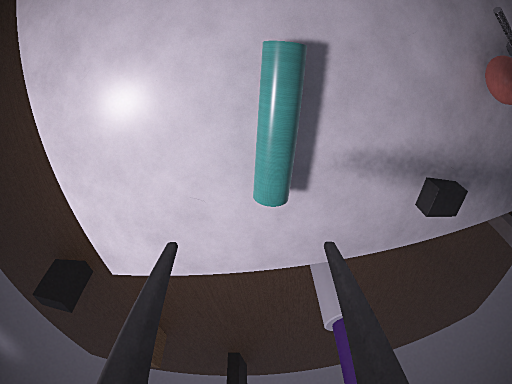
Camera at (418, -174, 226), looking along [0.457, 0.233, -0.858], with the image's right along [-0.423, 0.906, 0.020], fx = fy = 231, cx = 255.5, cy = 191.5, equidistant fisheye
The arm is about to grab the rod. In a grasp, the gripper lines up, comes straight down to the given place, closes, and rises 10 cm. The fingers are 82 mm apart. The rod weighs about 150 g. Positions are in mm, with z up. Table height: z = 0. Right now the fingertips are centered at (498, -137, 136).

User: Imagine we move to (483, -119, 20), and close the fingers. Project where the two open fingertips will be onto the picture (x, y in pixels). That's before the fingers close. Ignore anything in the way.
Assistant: (232, 155) and (316, 156)

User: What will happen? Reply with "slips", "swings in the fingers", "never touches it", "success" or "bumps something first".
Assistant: success

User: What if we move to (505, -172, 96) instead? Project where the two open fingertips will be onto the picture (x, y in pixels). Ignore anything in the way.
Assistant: (144, 194) and (260, 194)

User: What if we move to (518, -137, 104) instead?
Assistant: (182, 231) and (297, 232)
